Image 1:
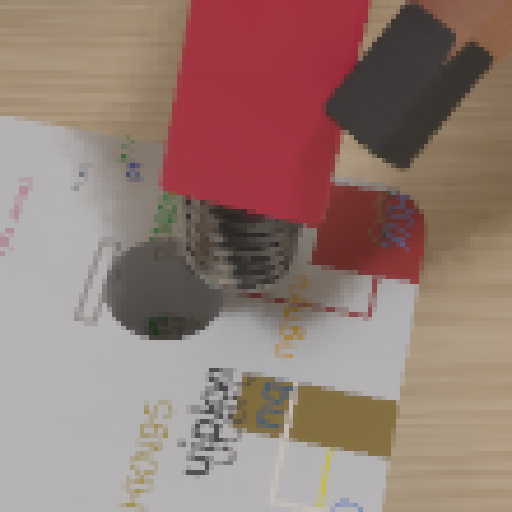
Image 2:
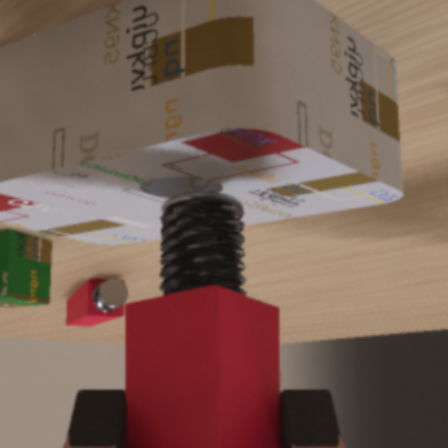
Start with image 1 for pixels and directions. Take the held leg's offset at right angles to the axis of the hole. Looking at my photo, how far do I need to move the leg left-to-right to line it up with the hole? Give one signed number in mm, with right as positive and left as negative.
-9 mm

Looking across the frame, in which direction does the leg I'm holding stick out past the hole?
To the right.

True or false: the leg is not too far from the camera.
False

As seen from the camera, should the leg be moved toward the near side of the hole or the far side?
near

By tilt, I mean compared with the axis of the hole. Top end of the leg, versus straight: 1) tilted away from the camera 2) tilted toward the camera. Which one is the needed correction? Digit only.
2

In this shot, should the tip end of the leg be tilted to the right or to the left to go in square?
It should be tilted to the right.
